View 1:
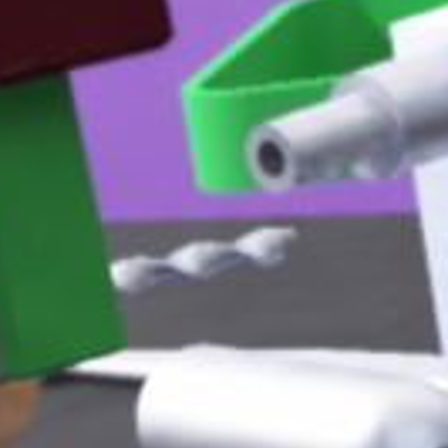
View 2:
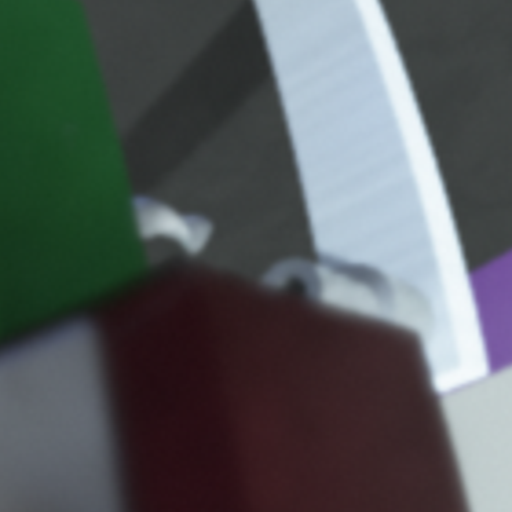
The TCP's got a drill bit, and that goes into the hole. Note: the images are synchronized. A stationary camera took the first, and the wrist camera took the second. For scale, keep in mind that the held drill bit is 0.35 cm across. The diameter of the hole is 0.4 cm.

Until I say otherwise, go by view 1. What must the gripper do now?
Swing the drill bit's back end 5 deg toward the bottom of the picture, pivoting on its leading end. Move the drill bit 8.3 mm toward the top of the picture and 3.8 mm further from the camera. Then slide it straight in.
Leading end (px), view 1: x=287, y=242
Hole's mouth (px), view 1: x=271, y=159
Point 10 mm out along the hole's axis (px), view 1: x=199, y=183
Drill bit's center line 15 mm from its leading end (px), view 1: x=171, y=268
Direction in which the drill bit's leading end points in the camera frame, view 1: [0.75, -0.25, 0.61]
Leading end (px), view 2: x=200, y=236
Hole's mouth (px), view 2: x=288, y=296
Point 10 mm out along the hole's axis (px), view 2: x=233, y=277
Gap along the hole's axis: 4.9 mm
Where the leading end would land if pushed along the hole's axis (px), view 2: x=227, y=247
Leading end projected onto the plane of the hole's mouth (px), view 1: x=322, y=230
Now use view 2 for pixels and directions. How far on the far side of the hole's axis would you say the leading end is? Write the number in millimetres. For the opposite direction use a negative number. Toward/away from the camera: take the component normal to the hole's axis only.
8.9
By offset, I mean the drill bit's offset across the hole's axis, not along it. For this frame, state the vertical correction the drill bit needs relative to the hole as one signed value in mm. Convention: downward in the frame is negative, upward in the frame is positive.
-2.3 mm
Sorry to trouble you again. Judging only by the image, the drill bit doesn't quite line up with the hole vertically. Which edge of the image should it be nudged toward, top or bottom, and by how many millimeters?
Bottom, 2.3 mm
